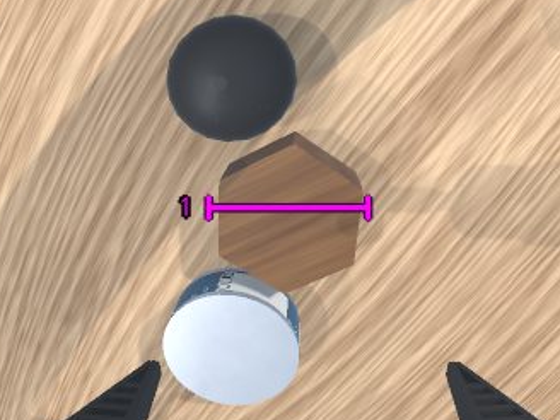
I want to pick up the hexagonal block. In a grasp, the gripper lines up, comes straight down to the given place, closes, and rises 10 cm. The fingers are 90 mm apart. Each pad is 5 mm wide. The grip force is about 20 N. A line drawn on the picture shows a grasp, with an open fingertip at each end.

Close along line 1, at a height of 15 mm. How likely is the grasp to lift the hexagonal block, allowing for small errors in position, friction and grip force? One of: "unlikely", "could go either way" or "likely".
likely
